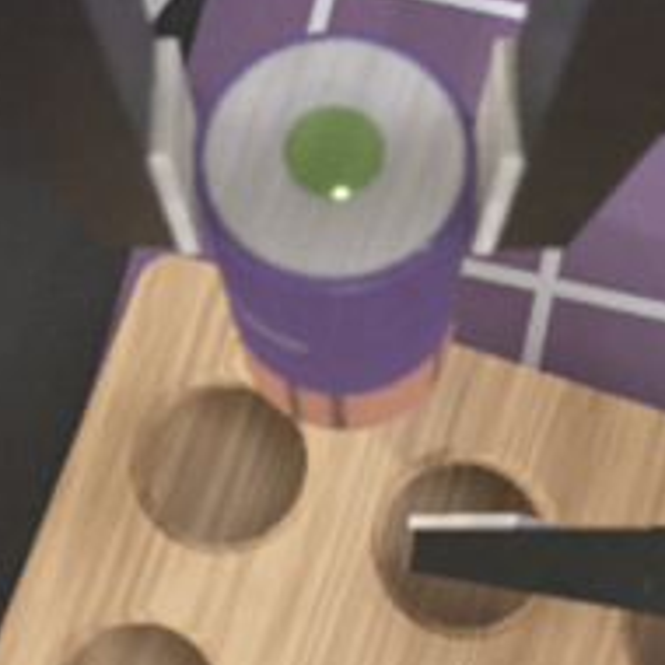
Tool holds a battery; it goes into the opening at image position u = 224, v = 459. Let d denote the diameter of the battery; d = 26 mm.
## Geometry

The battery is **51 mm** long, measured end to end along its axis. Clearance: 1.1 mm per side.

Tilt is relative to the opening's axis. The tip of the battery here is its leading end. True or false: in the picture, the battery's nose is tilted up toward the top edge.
False
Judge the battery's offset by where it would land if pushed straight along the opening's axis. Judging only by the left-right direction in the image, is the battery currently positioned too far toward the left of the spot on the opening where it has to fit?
No
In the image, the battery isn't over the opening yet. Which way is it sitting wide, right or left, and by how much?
Right, 20.0 mm
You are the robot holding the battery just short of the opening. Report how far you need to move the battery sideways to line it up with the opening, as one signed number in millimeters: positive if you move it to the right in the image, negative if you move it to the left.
-20.0 mm
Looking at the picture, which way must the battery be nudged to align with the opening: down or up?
Down
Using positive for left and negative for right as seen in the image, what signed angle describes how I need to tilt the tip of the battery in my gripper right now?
2°
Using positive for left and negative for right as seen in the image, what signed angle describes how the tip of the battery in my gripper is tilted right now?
-2°
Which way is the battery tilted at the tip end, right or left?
Right
